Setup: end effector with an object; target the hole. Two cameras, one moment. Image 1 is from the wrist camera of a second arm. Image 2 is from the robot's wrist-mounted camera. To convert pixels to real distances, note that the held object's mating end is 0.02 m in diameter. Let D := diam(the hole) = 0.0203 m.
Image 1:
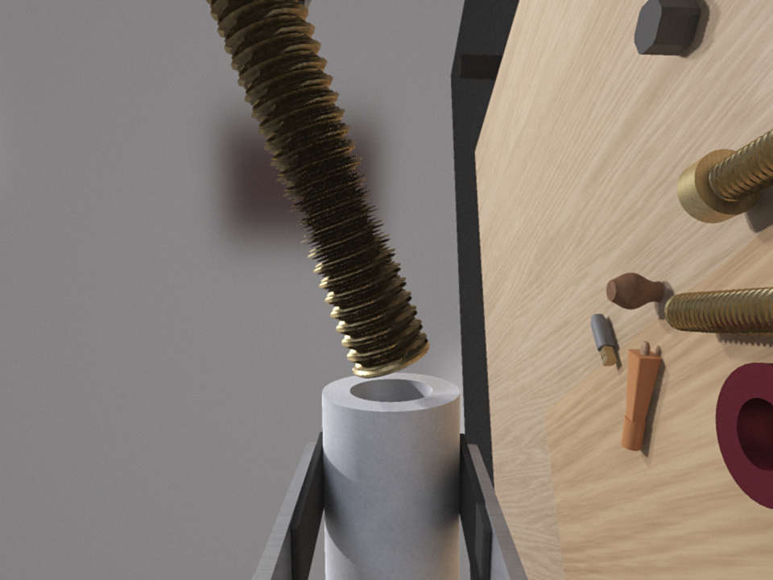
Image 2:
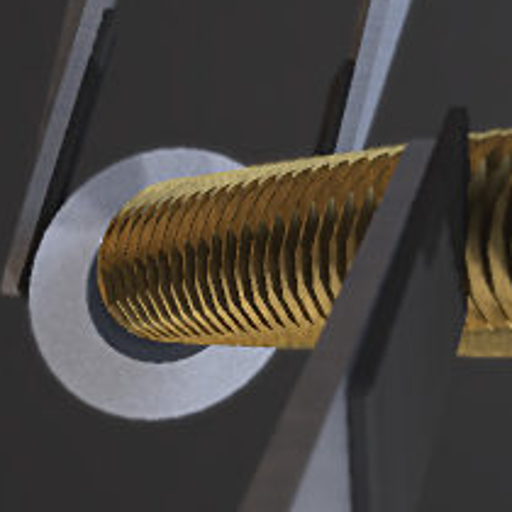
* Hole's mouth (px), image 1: [391, 389]
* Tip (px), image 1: [392, 360]
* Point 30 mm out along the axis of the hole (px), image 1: [390, 267]
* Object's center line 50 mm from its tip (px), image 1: [315, 158]
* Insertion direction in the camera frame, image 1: [0.01, 1.00, 0.09]
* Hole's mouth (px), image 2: [168, 280]
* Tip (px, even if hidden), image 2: [171, 259]
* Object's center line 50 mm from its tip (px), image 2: [357, 249]
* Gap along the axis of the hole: 7.8 mm
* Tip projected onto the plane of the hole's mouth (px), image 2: [170, 259]
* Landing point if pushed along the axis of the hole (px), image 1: [392, 392]

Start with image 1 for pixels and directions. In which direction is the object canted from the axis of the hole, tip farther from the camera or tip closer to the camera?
Farther

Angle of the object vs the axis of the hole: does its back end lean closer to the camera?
Yes

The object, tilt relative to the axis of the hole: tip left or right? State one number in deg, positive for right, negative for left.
+20

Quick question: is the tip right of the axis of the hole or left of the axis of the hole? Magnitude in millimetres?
Right, 0.5 mm

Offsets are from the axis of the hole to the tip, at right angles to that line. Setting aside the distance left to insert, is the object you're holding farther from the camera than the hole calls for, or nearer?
Nearer
